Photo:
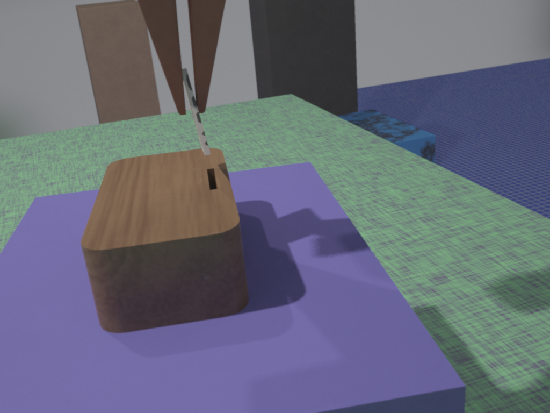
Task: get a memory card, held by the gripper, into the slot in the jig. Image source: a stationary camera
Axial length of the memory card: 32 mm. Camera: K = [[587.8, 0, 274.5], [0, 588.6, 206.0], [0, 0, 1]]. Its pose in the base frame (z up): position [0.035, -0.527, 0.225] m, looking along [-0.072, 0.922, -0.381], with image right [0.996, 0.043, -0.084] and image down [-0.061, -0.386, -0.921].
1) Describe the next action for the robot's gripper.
Swing the memory card's upper end 8 degrees to the right and 10 degrees nearer to the camera, pivoting on its leading end. Roll it 3 degrees clockwise, as seen from its upper end. Shift the memory card 1 mm to the right and 4 mm nearer to the camera. Then push it straight in.
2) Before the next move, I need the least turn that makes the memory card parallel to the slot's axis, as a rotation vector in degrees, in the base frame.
[8, 10, 0]
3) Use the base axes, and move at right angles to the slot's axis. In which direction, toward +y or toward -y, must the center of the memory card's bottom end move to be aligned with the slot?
-y
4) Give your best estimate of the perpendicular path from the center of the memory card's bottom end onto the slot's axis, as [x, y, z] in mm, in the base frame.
[1.5, -3.6, 0.0]
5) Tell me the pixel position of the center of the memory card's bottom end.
x=206, y=151
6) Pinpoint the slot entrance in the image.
x=211, y=178
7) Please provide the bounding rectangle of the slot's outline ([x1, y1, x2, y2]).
[206, 168, 217, 190]
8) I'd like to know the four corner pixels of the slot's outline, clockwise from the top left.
x=206, y=169, x=213, y=168, x=217, y=188, x=209, y=190
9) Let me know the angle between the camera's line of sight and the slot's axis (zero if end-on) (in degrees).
71 degrees
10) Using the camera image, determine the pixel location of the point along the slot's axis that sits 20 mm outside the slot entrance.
x=205, y=128
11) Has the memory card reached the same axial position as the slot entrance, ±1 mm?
No
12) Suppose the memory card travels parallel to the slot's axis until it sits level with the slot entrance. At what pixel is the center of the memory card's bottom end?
x=209, y=175
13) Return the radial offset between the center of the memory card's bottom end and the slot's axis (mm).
4 mm
